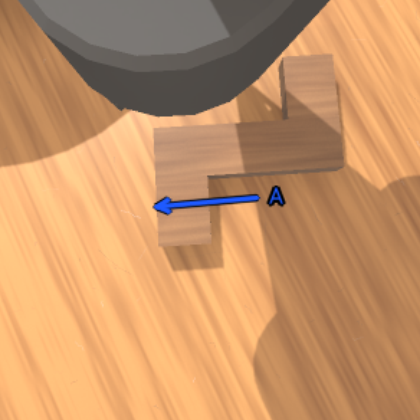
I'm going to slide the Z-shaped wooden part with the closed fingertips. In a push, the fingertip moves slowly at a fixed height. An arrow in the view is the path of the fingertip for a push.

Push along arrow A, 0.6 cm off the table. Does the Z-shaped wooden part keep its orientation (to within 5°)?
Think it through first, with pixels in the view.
The push goes from (256, 197) to (156, 206).
In the view, it goes mostly left.
The center of mass is at (247, 150).
The push's line passes below the center of mass.
Pushing left, below the center of mass, turns it clockwise.
Answer: No.
